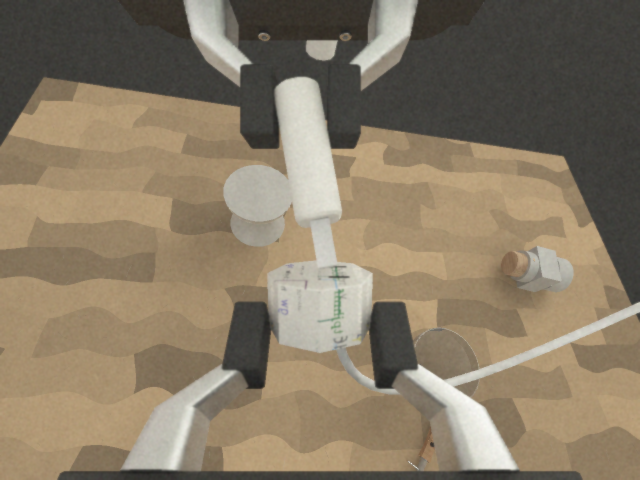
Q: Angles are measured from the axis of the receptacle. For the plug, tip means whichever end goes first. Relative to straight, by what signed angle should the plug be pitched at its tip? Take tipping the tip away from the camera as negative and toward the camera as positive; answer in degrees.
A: -16°
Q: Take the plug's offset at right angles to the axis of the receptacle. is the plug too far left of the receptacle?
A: yes
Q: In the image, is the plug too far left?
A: Yes
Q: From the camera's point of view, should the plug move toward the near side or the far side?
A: Toward the far side.
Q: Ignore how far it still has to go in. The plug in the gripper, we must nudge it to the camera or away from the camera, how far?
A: Away from the camera, 5 mm.
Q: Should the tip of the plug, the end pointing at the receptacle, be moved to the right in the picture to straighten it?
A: No
